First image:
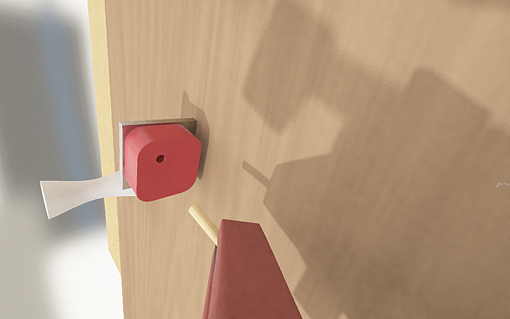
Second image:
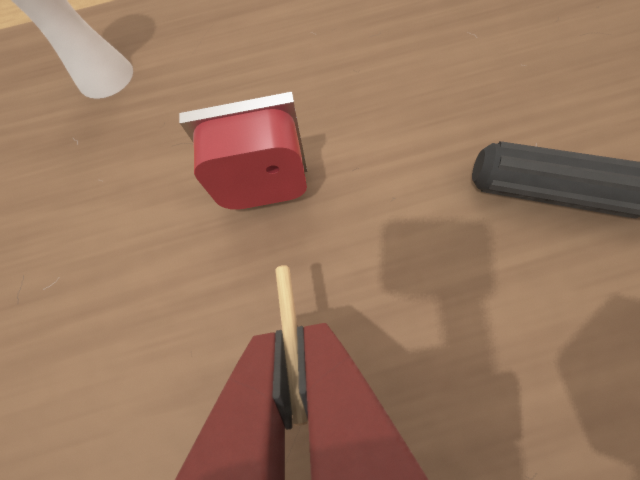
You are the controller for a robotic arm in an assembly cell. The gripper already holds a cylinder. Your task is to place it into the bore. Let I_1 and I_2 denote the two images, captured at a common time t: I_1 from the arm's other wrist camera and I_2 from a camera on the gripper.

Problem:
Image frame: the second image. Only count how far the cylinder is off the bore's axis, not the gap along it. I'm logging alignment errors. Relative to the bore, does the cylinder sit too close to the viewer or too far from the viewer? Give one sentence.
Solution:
It sits too close to the viewer.

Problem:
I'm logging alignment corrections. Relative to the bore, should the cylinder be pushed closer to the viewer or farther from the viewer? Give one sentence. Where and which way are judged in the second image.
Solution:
It should be pushed farther from the viewer.
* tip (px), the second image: (282, 267)
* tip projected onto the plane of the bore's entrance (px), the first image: (153, 161)
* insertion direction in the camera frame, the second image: [-0.17, -0.91, 0.37]
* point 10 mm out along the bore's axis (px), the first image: (169, 168)
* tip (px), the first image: (192, 207)
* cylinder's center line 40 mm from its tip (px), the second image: (299, 408)
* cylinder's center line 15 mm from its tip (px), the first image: (212, 231)
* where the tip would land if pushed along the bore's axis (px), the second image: (268, 163)
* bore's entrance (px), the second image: (272, 169)

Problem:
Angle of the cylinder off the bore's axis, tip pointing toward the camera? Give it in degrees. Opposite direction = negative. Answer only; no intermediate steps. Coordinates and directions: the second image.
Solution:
0
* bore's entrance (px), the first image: (160, 159)
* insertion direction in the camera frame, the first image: [-0.66, -0.50, 0.56]
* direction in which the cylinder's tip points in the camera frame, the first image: [-0.66, -0.50, 0.56]

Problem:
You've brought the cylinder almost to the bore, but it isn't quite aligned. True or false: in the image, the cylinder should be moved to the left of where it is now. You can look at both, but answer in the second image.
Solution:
False

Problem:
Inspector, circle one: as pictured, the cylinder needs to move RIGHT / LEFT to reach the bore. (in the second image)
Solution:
Right
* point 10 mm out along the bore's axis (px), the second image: (275, 192)
